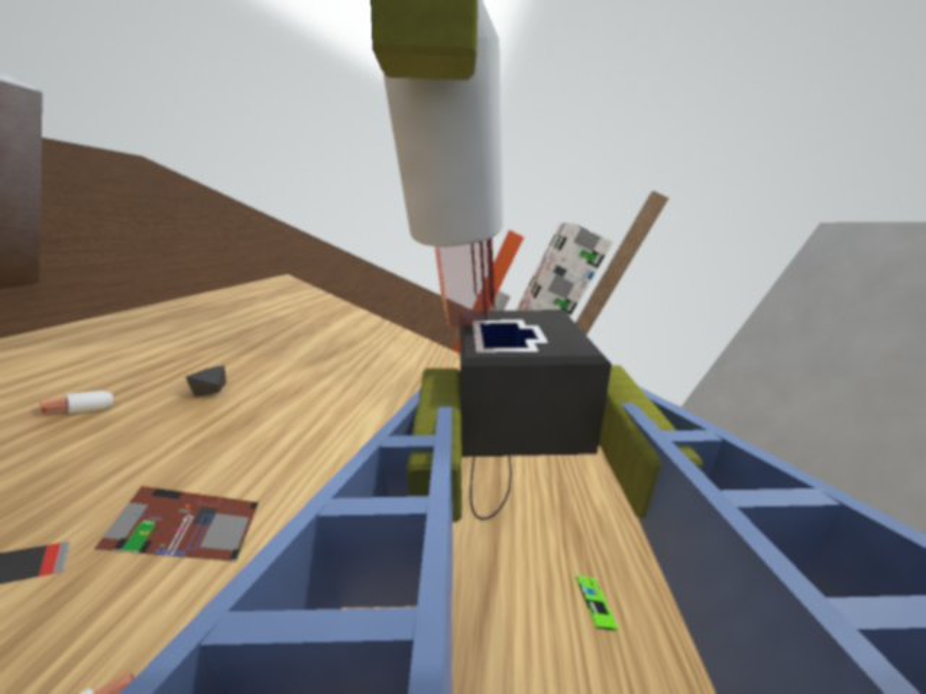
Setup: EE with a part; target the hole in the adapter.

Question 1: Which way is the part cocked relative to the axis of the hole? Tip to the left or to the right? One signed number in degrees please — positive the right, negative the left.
4

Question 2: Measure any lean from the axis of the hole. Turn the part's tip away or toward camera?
toward

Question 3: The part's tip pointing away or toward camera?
away

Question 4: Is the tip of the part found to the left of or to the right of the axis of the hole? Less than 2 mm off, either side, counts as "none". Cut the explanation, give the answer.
left

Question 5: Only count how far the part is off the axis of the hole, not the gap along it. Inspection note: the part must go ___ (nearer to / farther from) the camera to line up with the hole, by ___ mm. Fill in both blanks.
Nearer to, 6.7 mm

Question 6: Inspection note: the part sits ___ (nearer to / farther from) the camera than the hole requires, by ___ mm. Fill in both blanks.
Farther from, 6.7 mm

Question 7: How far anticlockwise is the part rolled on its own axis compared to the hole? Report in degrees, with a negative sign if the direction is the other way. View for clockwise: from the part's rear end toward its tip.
9

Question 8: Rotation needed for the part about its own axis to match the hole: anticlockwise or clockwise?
clockwise
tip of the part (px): (462, 309)
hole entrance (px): (502, 334)
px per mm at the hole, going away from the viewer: 2.2
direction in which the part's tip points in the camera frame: [0.08, 0.81, 0.58]
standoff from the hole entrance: 2.3 mm
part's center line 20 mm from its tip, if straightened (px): (461, 191)
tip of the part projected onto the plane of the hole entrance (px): (463, 321)
